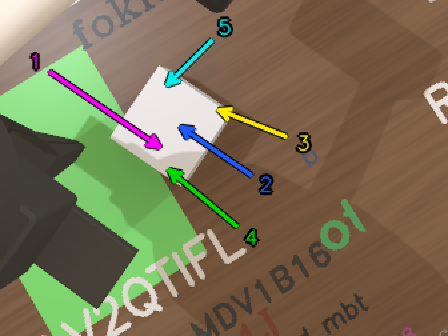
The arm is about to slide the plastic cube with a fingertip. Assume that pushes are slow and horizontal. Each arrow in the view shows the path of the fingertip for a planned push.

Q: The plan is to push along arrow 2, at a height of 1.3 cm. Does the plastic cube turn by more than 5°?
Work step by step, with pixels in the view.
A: The push goes from (250, 174) to (181, 127).
In the view, it goes mostly left.
The center of mass is at (175, 124).
The push's line passes through the center of mass.
Pushing left, through the center of mass, slides it with almost no turn.
Answer: No
